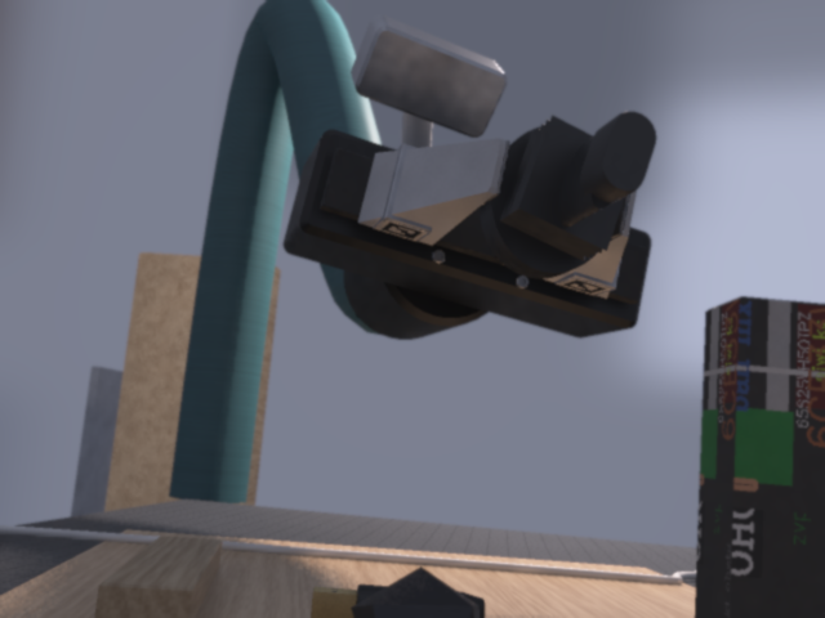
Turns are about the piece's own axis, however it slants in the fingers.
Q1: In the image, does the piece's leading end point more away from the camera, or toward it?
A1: Toward

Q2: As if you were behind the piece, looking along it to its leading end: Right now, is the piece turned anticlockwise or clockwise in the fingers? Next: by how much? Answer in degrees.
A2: 8° anticlockwise

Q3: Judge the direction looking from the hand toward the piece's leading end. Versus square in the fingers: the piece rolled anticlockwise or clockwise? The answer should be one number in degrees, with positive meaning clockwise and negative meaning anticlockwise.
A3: -8

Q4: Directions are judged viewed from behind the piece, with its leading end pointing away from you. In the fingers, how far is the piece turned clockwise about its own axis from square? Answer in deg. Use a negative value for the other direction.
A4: -8
